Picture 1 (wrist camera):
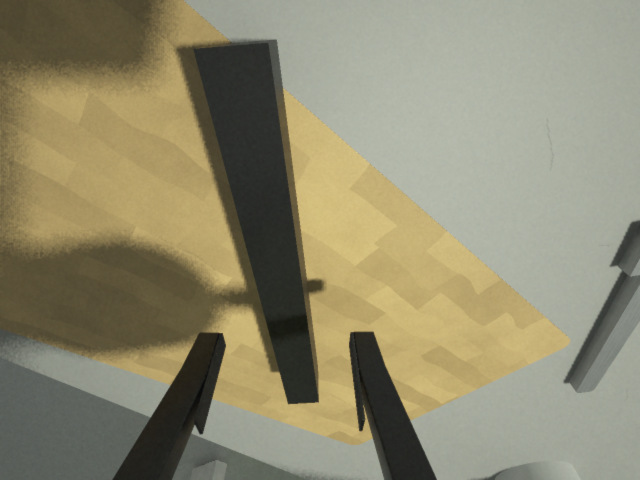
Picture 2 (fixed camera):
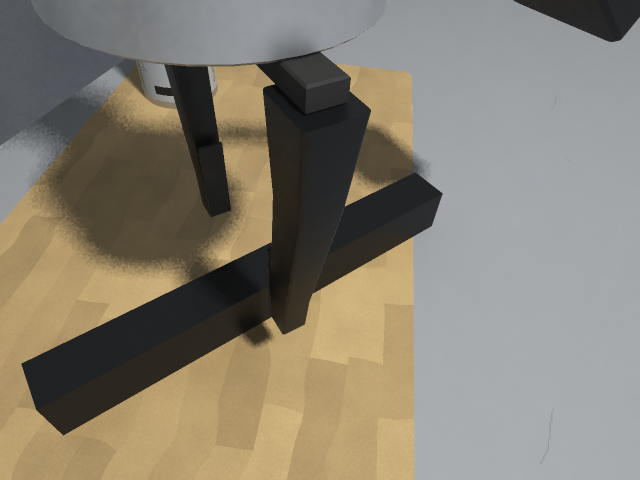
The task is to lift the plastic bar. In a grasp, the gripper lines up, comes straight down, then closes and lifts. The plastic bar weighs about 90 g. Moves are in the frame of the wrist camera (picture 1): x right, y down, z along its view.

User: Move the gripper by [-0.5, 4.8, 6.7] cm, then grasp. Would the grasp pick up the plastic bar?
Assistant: Yes

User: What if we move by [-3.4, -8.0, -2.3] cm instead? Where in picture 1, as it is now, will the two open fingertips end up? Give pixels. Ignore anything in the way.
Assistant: [113, 144] and [265, 146]

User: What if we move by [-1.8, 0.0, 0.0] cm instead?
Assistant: [183, 338] and [308, 337]
